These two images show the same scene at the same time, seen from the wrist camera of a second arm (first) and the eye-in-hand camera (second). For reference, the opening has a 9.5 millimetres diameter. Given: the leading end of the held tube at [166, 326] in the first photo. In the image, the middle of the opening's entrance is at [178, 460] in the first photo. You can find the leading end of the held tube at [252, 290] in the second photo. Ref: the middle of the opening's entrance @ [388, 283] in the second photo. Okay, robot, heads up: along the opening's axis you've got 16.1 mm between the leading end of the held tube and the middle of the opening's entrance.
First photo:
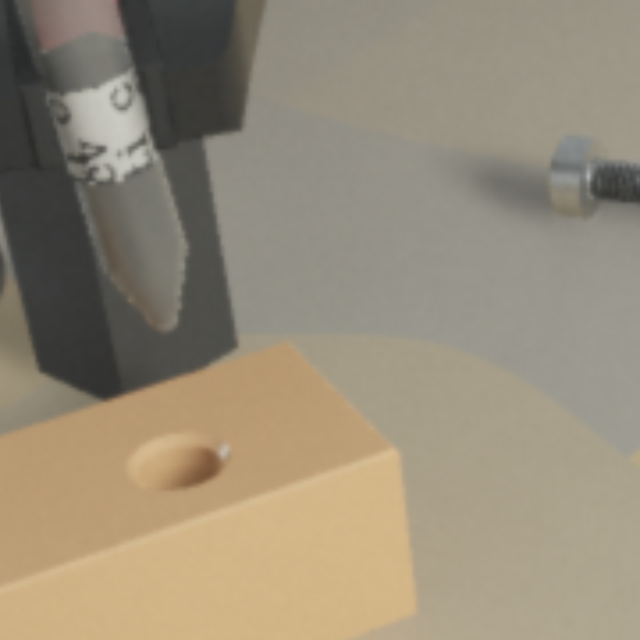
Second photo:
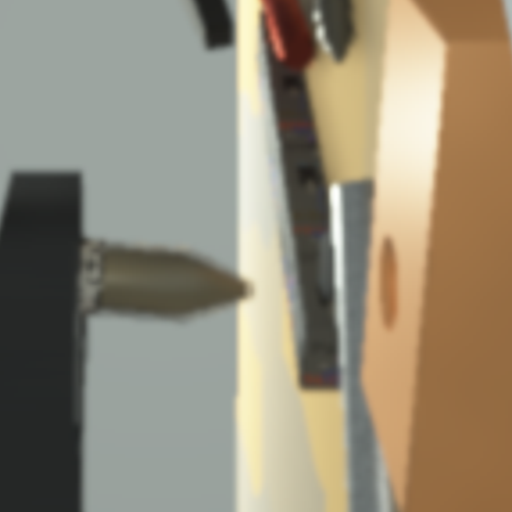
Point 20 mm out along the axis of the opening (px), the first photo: [145, 293]
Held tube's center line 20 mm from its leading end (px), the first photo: [109, 145]
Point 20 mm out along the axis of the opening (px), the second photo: [220, 282]
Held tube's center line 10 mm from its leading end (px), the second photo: [170, 283]
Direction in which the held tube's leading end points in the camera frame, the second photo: [0.99, 0.10, 0.07]
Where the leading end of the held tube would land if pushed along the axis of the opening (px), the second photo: [386, 291]
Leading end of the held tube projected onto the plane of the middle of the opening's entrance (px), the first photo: [192, 458]
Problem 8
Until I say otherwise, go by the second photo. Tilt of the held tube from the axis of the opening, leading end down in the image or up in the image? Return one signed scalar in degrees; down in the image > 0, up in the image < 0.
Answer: 4.3
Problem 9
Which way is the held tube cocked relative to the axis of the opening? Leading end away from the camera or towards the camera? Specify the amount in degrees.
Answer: 4.0° away
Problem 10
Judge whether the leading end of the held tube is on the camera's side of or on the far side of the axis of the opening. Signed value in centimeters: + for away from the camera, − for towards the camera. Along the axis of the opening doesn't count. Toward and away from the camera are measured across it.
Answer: 0.11
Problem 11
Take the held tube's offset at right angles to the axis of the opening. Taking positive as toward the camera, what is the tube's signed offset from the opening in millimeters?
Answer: -1.1 mm
